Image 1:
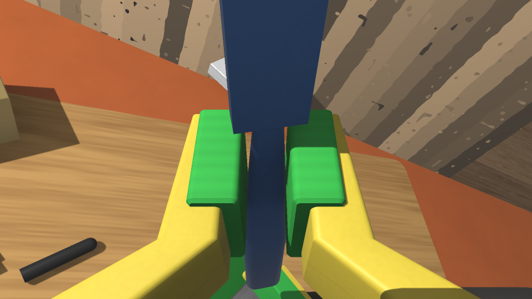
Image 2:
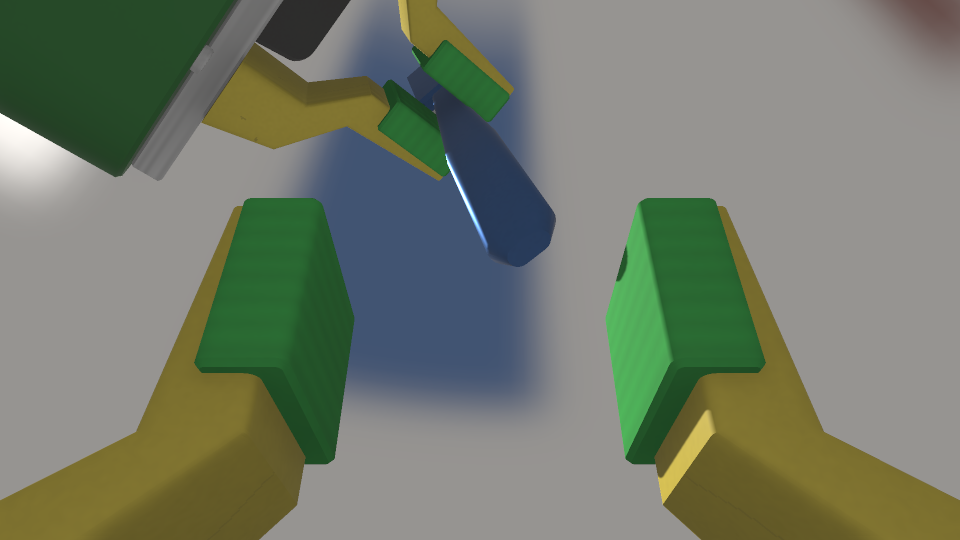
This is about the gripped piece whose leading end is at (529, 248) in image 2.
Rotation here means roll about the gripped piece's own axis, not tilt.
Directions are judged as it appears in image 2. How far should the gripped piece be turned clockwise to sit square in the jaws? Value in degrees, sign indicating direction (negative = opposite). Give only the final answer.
-11.3

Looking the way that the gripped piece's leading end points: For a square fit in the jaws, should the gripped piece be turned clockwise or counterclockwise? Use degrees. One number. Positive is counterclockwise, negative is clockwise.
-11.3

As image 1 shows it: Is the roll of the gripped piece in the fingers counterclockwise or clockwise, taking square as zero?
counterclockwise

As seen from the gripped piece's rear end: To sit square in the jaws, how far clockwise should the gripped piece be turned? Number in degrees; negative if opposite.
11.3
